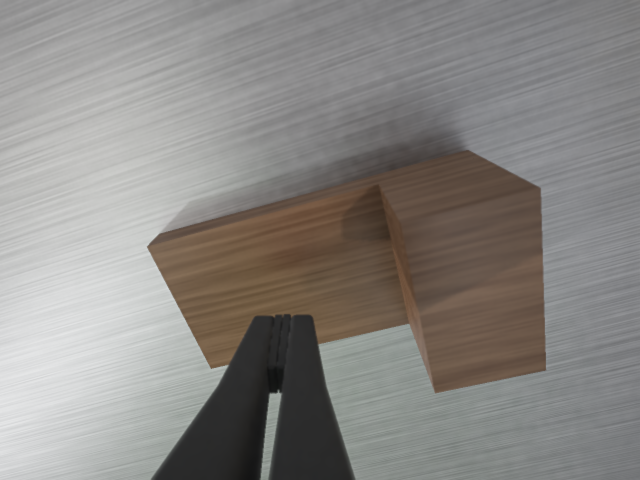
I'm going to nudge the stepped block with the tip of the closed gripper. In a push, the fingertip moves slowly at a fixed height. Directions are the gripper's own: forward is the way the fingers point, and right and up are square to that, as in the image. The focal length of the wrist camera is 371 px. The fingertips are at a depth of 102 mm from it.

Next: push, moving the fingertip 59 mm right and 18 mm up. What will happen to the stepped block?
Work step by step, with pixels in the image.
The push goes from [283, 325] to [510, 262].
In the image, it goes mostly right.
The center of mass is at [382, 270]. Projected to the push's height, it's at [391, 296].
The push's line passes through the center of mass.
Pushing right, through the center of mass, slides it with almost no turn.
Answer: It slides along with almost no turn.
